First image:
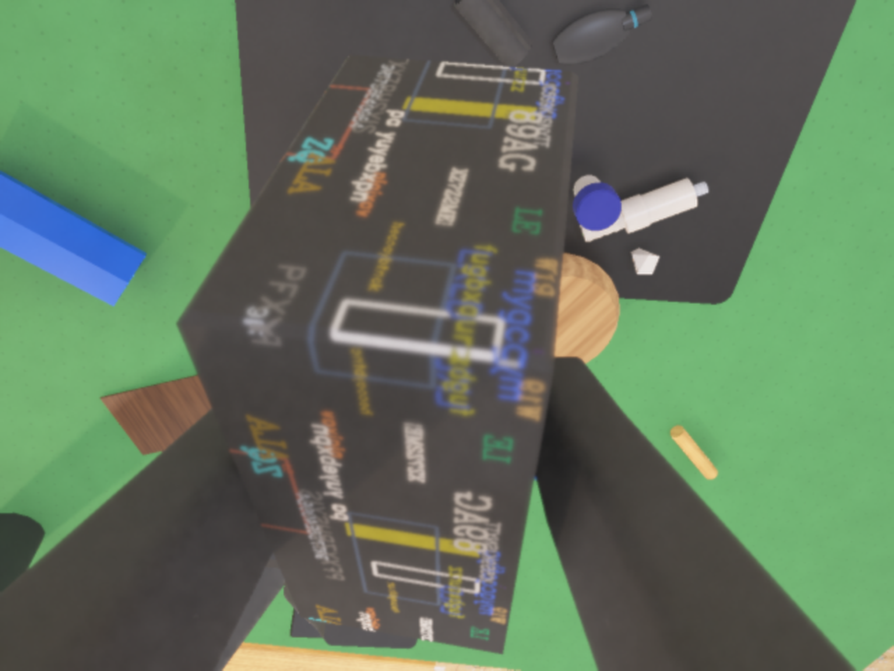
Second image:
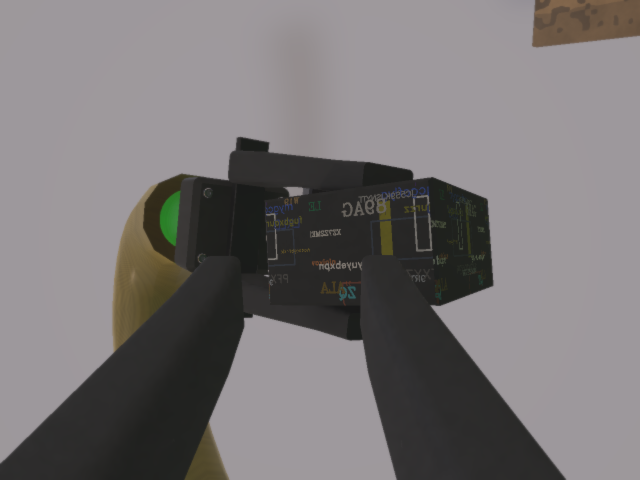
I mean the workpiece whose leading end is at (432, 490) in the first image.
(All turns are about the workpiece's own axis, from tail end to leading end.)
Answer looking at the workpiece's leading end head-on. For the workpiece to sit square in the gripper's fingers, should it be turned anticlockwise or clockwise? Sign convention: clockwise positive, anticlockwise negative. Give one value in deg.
10
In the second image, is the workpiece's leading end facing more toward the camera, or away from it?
Toward
